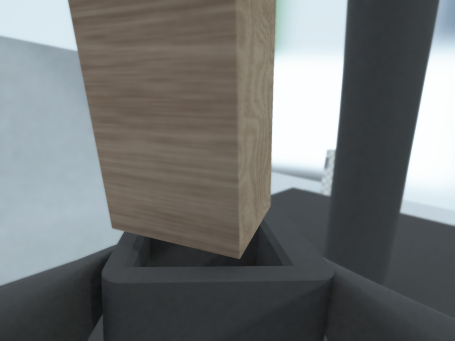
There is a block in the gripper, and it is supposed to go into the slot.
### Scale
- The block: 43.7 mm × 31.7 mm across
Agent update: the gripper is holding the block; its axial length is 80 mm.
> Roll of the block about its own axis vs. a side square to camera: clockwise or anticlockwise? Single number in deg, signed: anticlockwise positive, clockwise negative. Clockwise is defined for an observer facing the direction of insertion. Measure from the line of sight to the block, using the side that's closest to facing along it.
-30.8

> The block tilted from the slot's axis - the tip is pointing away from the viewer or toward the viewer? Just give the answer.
Away

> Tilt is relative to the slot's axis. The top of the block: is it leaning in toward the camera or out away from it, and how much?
In toward the camera, 8.2 degrees

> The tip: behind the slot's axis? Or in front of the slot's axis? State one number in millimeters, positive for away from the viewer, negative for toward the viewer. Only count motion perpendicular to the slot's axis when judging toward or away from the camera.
-5.2

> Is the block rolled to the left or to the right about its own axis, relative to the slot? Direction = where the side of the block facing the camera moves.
Left

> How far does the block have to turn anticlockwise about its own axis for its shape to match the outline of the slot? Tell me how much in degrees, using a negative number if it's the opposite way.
29.4

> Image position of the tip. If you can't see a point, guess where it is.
(195, 216)

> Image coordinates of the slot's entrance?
(208, 237)

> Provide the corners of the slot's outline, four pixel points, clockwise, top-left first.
(149, 218), (260, 220), (285, 262), (132, 263)

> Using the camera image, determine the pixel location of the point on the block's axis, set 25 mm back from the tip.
(190, 145)

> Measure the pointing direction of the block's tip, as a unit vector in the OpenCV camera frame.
[0.03, 0.94, 0.34]

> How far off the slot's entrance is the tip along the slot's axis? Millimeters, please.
10.0 mm

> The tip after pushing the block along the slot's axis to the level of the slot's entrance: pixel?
(194, 244)

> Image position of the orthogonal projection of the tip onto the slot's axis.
(210, 212)
